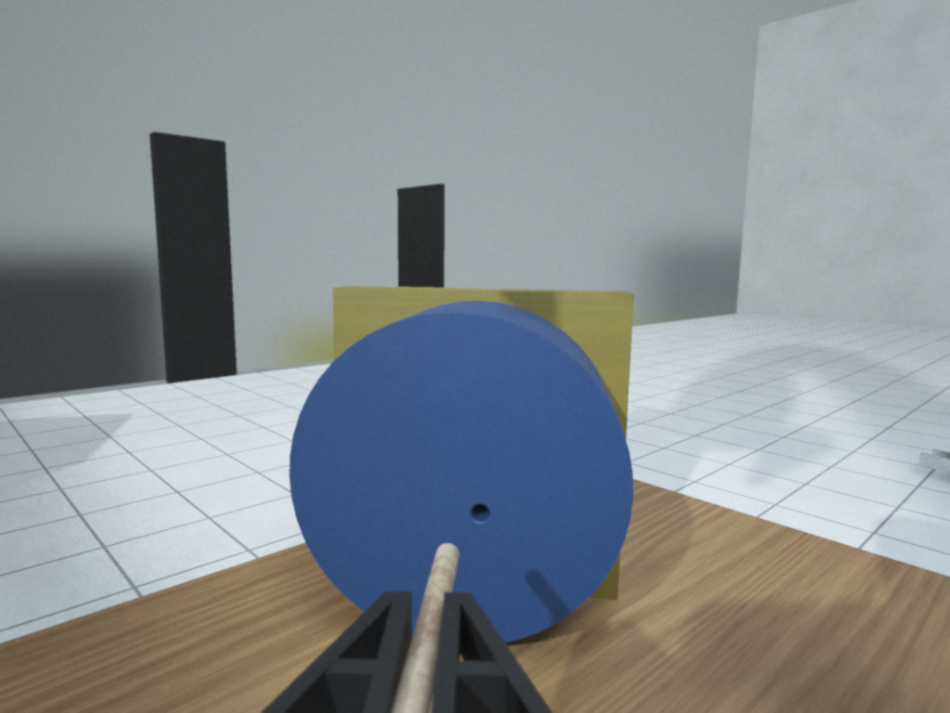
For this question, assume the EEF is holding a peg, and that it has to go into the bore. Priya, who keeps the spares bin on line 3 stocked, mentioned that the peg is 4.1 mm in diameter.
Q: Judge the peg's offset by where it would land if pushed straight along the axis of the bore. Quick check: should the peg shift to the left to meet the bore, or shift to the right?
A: It should shift to the right.
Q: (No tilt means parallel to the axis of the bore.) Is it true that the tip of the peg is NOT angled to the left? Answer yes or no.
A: no
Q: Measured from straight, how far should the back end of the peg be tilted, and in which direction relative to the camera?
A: 4.7°, away from the camera
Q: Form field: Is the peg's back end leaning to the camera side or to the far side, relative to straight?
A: The back end leans 4.7° to the camera side.
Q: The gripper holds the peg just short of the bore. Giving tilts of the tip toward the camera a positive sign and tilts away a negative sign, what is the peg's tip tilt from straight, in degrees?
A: -4.7°
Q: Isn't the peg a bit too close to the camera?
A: Yes
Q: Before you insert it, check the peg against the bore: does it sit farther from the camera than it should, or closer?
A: Closer
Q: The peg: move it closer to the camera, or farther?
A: Farther
